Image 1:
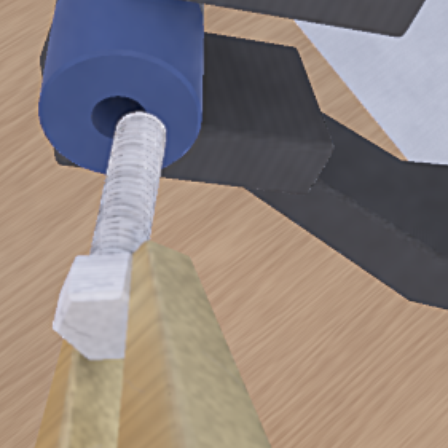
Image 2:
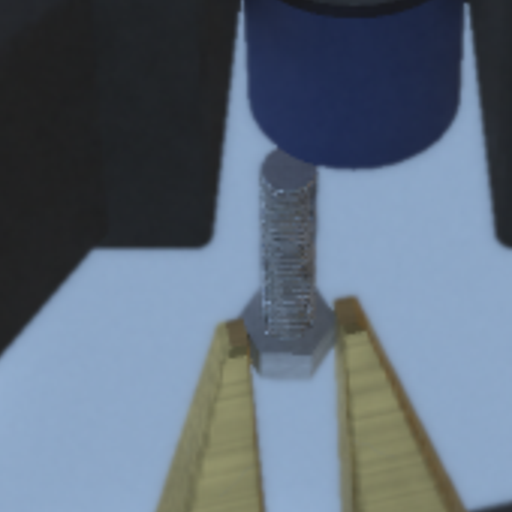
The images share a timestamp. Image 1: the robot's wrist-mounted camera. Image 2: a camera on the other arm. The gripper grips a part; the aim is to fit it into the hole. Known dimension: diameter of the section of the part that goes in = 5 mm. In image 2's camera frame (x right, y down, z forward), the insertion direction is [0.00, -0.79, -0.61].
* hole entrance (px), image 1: (119, 118)
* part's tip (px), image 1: (141, 131)
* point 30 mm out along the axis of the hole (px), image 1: (98, 339)
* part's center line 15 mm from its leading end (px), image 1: (122, 234)
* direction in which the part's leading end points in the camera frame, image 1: [0.13, -0.65, 0.75]
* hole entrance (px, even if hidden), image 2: (354, 93)
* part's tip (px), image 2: (289, 167)
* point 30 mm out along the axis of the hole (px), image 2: (354, 327)
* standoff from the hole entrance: 8 mm
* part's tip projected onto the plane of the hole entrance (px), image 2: (287, 102)
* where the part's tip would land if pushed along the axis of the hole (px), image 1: (145, 82)
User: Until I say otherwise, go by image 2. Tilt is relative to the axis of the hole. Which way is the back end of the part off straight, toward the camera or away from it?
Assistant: Away from the camera, by 5°.
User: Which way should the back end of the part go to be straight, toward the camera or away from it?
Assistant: Toward the camera, by 5°.
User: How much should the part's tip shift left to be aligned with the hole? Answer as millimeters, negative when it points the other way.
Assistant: -5
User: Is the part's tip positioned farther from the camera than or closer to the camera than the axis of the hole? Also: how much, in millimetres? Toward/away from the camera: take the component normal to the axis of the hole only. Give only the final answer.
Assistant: 1 mm closer
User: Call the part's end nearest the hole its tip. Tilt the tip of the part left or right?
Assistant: Left
